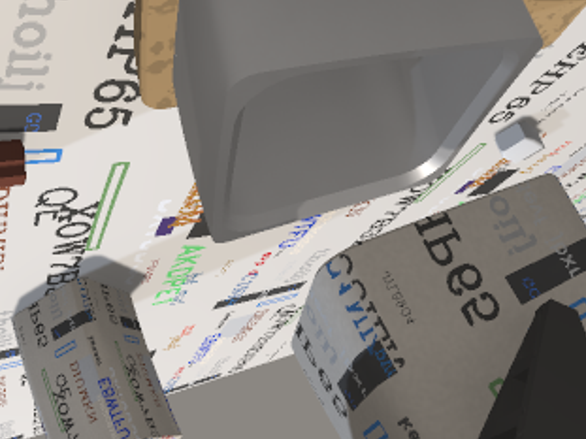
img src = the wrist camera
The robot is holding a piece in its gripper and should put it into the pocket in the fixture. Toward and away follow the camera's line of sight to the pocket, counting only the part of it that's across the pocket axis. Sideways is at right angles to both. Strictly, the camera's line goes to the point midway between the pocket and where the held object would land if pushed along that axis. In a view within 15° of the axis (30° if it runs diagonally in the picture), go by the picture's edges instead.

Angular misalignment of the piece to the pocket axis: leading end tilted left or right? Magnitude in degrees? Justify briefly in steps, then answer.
Leading end at (413, 263)
20 mm back along its center line: (478, 376)
If it were straight, that would be at (473, 379)
The difference has a component of 6.5 px right
At about 6.27 px/mm, that's 6.5 / 6.27 = 1.0 mm
Its tail end leans asin(1.0 / 20) = 3° that way, so its leading end points left
=> left, 3°

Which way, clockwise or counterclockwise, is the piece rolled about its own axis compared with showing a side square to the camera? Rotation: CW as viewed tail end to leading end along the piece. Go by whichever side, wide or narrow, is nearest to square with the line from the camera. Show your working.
Across its leading end, its midline runs from (301, 311) to (509, 223)
Square to the camera, that would run from (306, 325) to (522, 204)
So it's rolled about 26° clockwise
=> clockwise

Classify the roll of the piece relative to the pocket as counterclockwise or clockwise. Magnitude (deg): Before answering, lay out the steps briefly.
Across its leading end, its midline runs from (301, 311) to (509, 223)
Matched to the pocket, that would run from (301, 311) to (509, 223)
So it's rolled about 0°
=> 0°

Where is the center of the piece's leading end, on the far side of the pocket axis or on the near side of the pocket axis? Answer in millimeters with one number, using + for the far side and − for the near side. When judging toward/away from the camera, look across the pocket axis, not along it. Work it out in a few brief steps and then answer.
Leading end at (413, 263), pocket at (361, 145)
Gap along the axis ≈ 21.5 mm
Pushed straight in, it lands at (363, 145)
Its miss has a component of 0.3 px to the far side
Scale that way ≈ 2.38 px/mm
Offset = 0.3 / 2.38 = 0.1 mm
=> +0.1
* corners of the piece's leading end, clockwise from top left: (322, 256), (564, 166), (468, 267), (288, 349)
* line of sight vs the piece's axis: 78°
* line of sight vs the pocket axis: 67°
